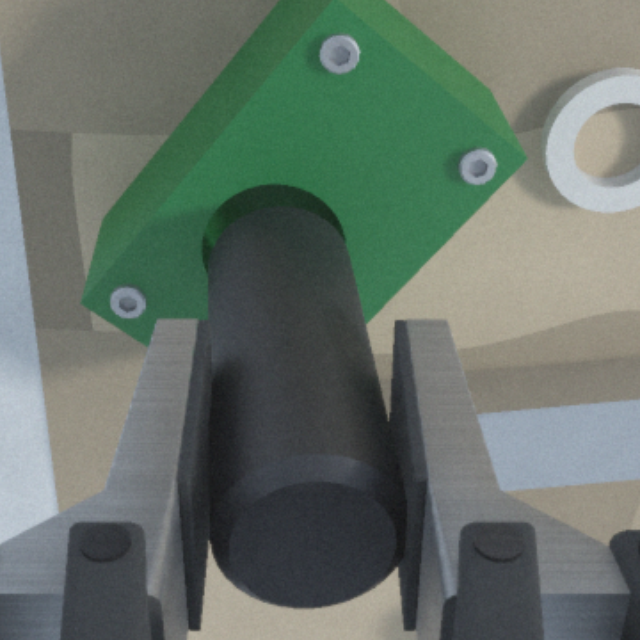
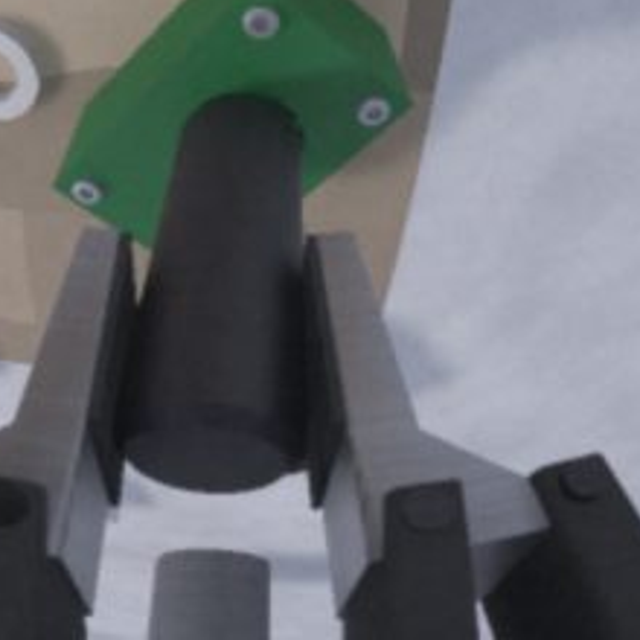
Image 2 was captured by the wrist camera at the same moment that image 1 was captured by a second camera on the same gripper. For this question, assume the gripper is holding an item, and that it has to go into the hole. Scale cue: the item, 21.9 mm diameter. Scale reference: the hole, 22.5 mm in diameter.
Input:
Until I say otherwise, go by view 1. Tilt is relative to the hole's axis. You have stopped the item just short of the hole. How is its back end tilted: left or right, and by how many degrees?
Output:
Right, 2°
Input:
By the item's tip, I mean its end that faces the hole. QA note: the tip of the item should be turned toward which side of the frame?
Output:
Right
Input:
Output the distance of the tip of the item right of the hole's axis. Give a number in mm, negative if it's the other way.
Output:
+0.6
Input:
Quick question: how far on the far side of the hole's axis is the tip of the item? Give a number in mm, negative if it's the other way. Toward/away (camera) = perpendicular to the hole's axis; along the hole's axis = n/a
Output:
+1.6
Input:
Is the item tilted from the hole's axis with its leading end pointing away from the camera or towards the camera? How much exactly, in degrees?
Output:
1° towards
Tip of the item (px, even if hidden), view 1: x=278, y=265
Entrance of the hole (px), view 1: x=274, y=250
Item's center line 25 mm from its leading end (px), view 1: x=289, y=352
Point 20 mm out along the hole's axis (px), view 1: x=276, y=315
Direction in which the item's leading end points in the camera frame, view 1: [-0.07, -0.51, 0.86]
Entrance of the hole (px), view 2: x=243, y=142
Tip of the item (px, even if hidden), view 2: x=240, y=141
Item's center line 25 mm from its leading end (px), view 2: x=230, y=236
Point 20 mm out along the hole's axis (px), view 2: x=241, y=214
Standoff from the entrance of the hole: 1.9 mm
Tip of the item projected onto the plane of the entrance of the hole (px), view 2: x=240, y=135
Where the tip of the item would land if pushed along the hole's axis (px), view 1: x=278, y=259
